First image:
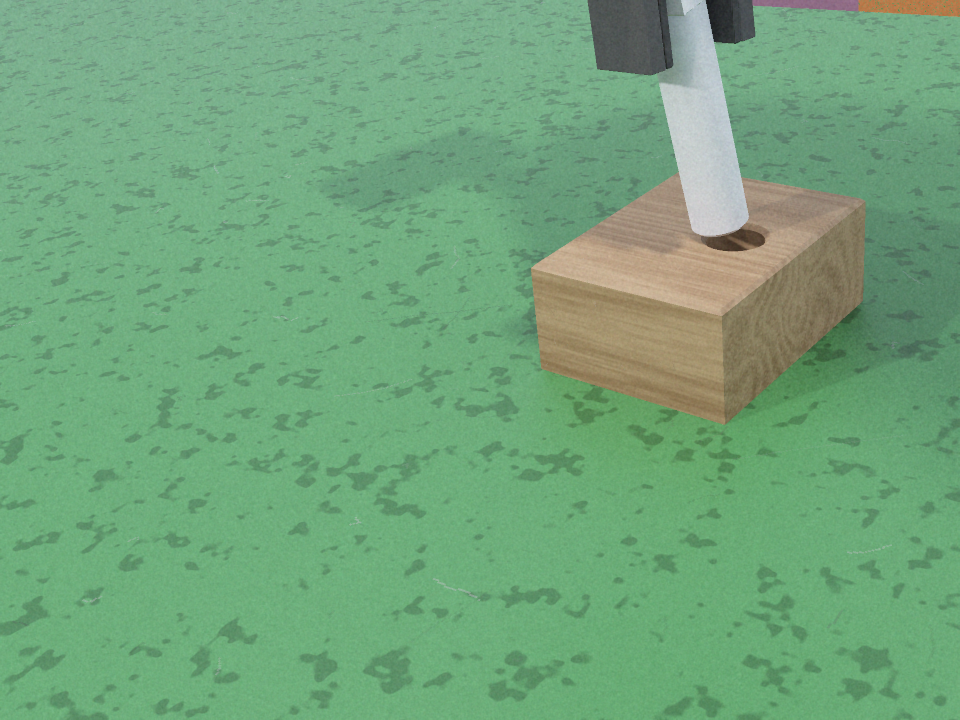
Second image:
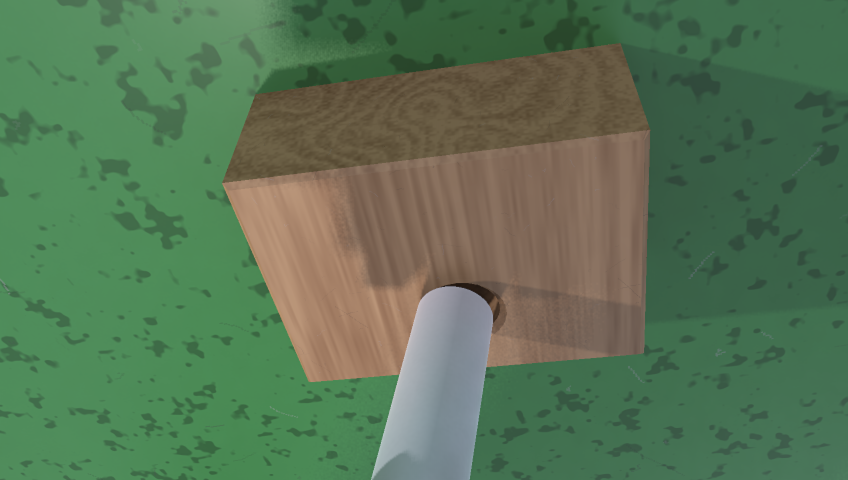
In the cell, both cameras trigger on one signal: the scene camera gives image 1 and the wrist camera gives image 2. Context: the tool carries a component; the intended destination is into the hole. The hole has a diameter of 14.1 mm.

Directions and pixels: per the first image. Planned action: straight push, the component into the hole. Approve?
Not yet. Tilt the component's back end 9° to the right and 3° away from the viewer, pivoting on its tip. Move the component 3.4 mm to the right and 1.2 mm toward the viewer. Then slide it straight in.
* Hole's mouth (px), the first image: [735, 236]
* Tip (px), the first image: [720, 224]
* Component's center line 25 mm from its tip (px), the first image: [700, 130]
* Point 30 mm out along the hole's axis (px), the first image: [732, 118]
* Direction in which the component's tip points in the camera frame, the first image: [0.27, 0.83, 0.49]
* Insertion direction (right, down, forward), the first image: [0.11, 0.87, 0.49]
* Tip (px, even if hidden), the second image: [455, 312]
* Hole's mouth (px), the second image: [462, 314]
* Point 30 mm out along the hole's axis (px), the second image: [463, 453]
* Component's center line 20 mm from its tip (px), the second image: [438, 394]
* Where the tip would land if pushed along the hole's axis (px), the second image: [455, 301]
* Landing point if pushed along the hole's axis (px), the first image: [721, 235]
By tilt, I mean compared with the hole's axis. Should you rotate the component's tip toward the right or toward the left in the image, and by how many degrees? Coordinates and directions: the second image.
Toward the left, 8°
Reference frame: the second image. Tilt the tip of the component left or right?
Left
